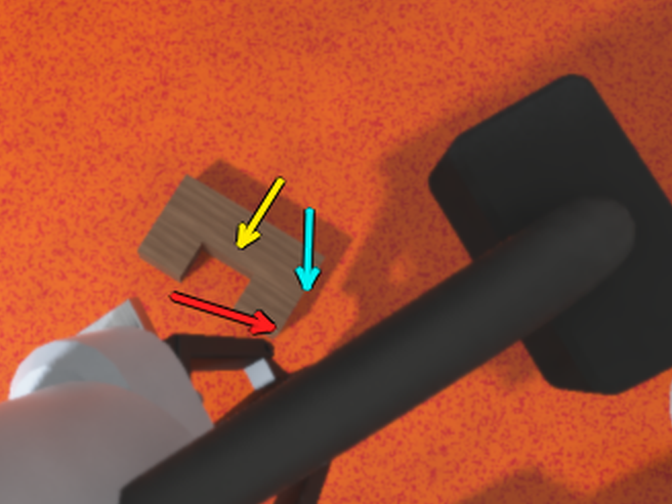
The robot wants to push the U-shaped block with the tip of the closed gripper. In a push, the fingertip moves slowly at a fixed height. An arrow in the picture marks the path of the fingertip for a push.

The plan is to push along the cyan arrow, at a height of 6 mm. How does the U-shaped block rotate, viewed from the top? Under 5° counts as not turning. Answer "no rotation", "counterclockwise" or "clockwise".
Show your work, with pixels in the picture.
The push goes from (309, 210) to (307, 286).
In the picture, it goes mostly down.
The center of mass is at (232, 253).
The push's line passes right of the center of mass.
Pushing down, right of the center of mass, turns it clockwise.
Answer: clockwise
